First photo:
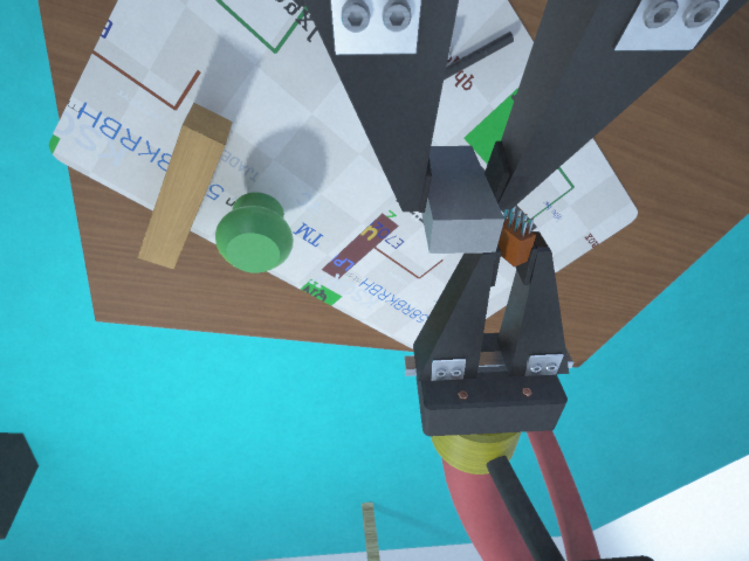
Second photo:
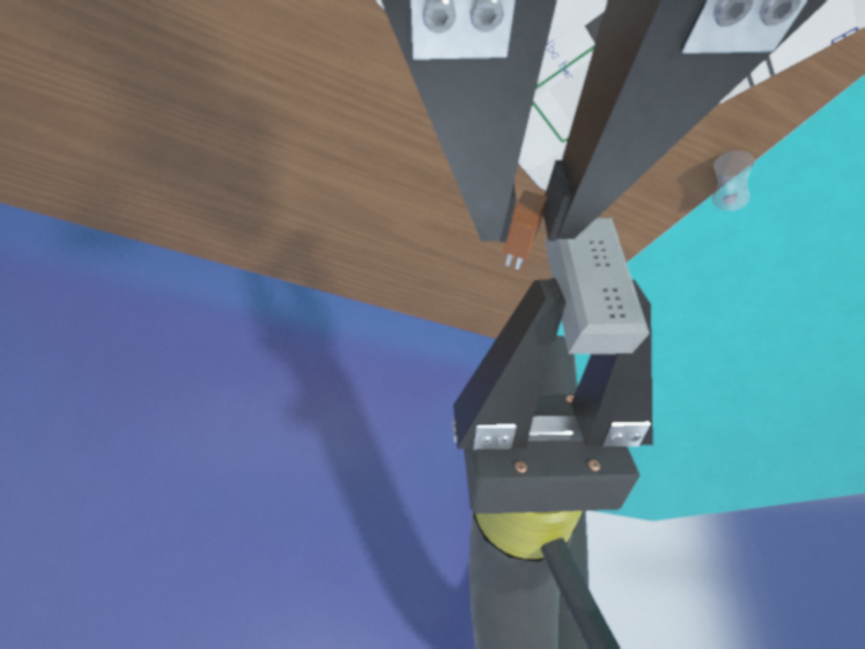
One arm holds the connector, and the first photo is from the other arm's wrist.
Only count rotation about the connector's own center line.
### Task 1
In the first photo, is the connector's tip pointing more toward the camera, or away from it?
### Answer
Toward
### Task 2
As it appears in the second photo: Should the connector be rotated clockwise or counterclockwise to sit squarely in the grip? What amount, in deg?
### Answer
Counterclockwise, 26 deg
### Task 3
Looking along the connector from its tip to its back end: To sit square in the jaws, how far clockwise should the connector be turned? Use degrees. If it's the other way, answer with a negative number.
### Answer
26
